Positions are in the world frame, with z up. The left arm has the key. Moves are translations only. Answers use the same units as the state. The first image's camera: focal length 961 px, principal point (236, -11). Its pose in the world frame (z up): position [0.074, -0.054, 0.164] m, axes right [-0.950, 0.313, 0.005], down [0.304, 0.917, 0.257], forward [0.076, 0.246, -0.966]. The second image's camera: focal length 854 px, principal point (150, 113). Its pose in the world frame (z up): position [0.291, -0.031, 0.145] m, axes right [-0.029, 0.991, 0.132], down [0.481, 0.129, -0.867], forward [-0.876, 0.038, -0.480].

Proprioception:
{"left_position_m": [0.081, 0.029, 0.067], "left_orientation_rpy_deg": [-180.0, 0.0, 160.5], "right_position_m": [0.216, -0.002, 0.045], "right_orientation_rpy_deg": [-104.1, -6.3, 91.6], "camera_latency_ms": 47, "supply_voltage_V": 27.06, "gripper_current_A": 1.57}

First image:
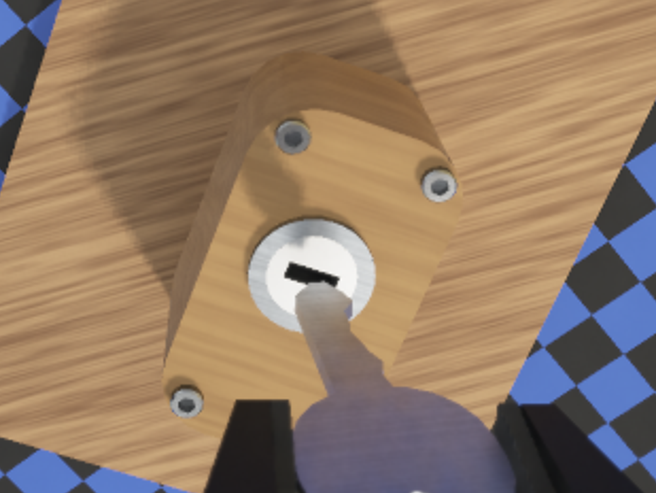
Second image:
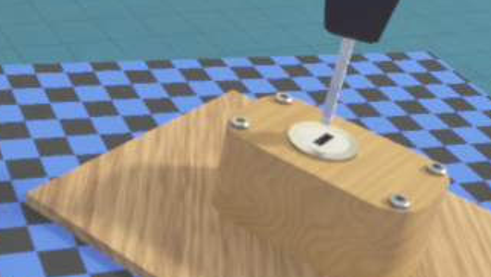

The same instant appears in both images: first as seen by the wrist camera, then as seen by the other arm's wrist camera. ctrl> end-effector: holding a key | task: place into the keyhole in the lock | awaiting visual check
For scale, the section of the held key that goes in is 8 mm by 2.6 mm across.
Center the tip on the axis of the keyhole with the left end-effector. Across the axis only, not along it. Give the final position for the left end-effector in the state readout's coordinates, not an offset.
[0.081, 0.030, 0.067]
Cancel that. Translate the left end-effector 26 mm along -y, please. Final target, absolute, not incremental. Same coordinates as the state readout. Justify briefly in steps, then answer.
Now at [0.081, 0.029, 0.067]
Move by [0.000, -0.026, 0.000]
x: 0.081 + 0.000 = 0.081
y: 0.029 - 0.026 = 0.003
z: 0.067 + 0.000 = 0.067
Answer: [0.081, 0.003, 0.067]
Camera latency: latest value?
47 ms
